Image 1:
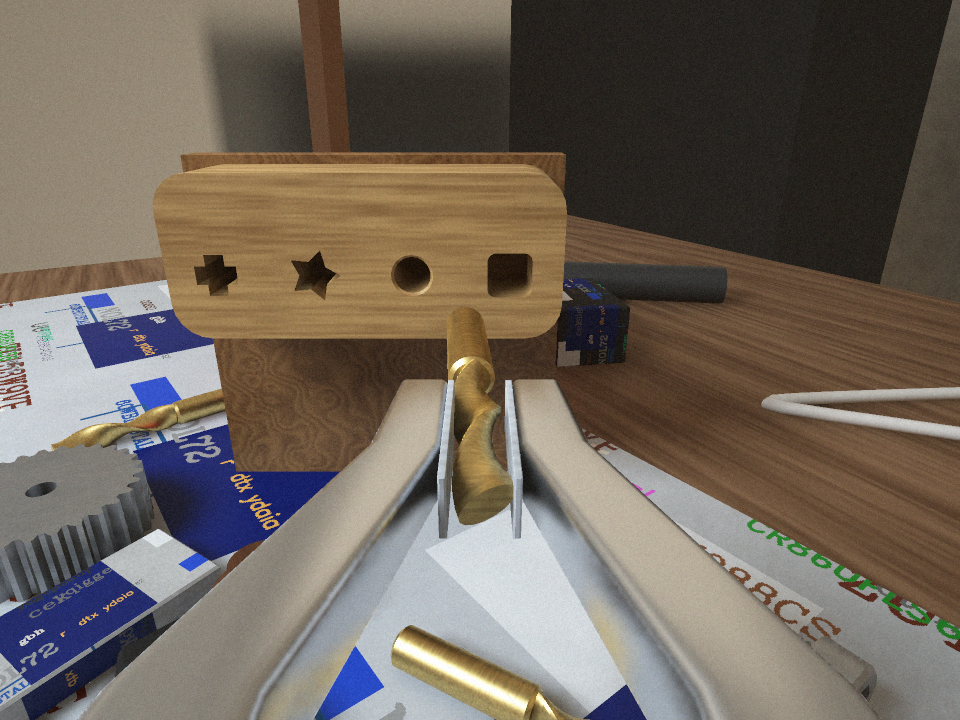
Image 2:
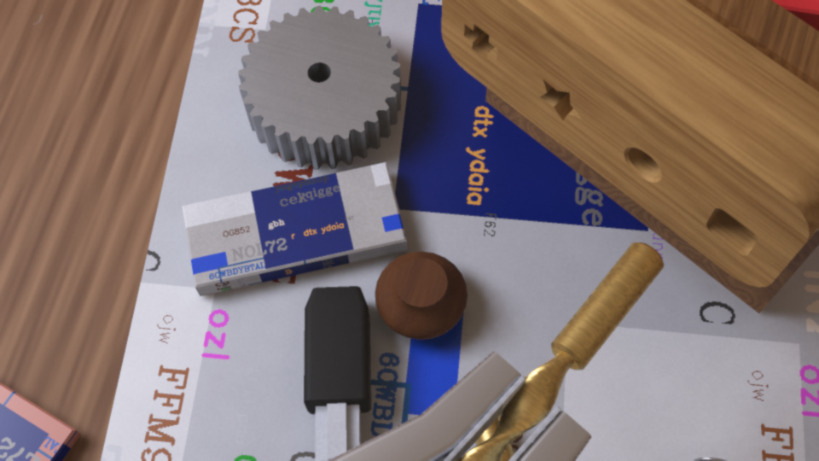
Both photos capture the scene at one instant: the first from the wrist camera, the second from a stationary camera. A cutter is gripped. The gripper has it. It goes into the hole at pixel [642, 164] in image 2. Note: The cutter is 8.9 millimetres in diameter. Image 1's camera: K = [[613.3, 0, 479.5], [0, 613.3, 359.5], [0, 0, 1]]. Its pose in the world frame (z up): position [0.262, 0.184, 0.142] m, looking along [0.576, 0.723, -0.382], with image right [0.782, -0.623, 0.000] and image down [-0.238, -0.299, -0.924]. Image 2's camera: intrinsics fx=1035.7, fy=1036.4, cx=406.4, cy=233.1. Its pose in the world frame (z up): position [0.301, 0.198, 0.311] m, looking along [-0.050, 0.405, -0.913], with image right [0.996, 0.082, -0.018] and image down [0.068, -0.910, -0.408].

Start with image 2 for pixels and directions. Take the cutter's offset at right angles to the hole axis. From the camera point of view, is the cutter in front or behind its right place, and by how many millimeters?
Behind, 6 mm
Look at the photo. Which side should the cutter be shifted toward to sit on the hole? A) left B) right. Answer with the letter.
A
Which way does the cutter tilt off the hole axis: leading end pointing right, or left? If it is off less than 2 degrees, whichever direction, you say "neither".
Left
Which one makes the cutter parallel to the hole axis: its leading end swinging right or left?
Right
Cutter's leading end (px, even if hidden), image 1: (465, 324)
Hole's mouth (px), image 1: (412, 275)
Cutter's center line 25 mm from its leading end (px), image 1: (470, 365)
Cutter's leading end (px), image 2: (649, 253)
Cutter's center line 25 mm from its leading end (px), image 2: (584, 334)
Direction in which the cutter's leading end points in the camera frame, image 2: [0.64, -0.71, 0.30]
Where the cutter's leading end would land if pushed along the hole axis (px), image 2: (682, 217)
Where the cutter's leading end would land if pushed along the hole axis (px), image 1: (466, 308)
